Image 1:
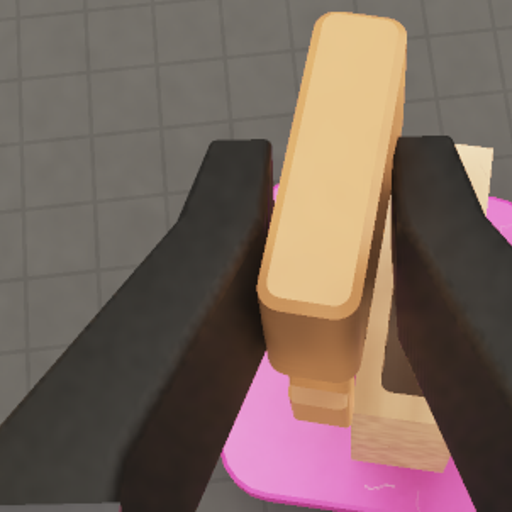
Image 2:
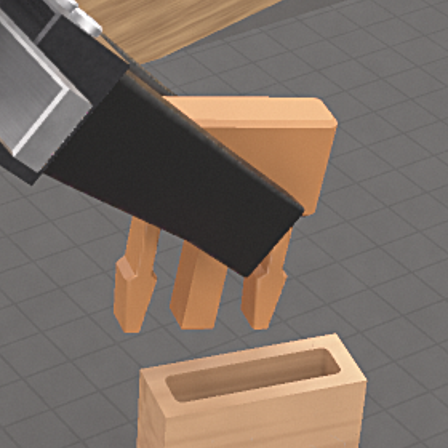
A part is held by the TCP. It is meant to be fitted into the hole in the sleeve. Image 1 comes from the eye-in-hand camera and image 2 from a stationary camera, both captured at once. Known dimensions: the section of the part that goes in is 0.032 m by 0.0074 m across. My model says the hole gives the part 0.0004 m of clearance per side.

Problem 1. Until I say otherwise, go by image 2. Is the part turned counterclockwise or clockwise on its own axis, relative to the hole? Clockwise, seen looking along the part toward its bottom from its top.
clockwise
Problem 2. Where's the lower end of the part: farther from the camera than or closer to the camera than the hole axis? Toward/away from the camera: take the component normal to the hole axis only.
farther
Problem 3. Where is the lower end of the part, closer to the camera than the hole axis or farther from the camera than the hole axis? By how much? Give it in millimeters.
farther, 6.0 mm
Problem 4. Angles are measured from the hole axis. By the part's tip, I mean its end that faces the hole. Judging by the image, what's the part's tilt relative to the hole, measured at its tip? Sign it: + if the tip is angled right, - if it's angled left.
-8°
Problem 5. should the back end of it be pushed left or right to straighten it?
left
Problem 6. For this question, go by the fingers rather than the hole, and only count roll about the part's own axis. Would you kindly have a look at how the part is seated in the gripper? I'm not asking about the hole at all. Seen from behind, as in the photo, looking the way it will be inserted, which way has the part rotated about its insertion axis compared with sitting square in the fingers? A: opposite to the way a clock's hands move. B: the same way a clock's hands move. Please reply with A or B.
B
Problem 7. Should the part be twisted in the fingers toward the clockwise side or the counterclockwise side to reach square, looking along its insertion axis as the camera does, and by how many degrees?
the counterclockwise side, 11 degrees
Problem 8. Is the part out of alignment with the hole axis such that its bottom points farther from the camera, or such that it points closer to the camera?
closer
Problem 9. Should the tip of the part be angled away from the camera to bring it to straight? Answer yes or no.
yes
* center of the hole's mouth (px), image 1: (424, 275)
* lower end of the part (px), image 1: (341, 317)
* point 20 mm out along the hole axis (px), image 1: (432, 233)
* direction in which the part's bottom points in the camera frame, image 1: [0.00, 0.52, 0.85]
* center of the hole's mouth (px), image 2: (253, 374)
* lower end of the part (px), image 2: (190, 319)
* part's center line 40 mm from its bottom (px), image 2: (233, 131)
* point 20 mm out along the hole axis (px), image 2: (260, 288)
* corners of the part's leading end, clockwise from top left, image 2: (112, 310), (255, 307), (268, 329), (123, 332)
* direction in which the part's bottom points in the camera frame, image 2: [-0.14, 0.81, 0.58]
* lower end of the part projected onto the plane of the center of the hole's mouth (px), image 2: (188, 350)
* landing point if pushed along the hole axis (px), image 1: (341, 330)
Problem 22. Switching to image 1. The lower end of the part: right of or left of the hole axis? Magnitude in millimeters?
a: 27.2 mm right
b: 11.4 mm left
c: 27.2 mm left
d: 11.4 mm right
b
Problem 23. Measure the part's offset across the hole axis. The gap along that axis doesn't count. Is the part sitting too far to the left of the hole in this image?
Yes
